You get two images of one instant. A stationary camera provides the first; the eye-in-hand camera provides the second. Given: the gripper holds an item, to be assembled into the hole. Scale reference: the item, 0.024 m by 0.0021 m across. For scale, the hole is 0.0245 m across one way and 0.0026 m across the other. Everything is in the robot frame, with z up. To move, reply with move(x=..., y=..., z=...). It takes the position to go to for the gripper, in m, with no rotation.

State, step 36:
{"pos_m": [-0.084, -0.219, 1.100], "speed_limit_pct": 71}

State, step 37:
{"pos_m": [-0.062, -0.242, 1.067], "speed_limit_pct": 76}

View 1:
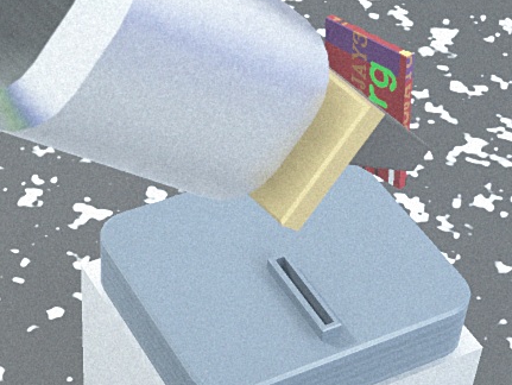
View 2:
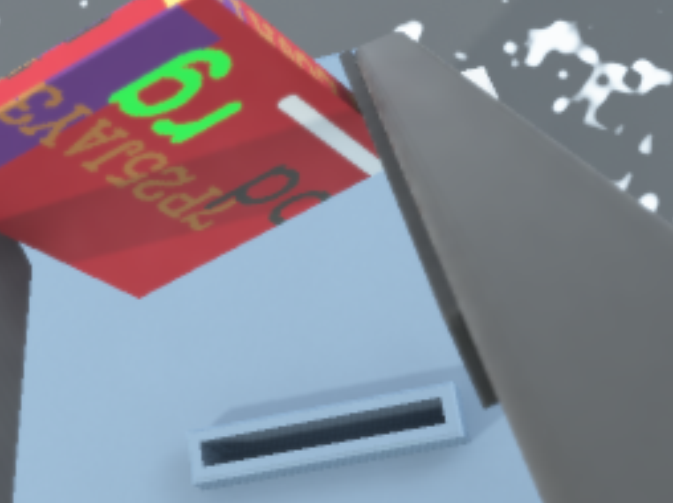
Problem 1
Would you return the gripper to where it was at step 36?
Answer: move(x=-0.084, y=-0.219, z=1.100)

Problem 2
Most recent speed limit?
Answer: 76%

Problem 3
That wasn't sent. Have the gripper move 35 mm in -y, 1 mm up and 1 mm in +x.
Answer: move(x=-0.061, y=-0.277, z=1.068)
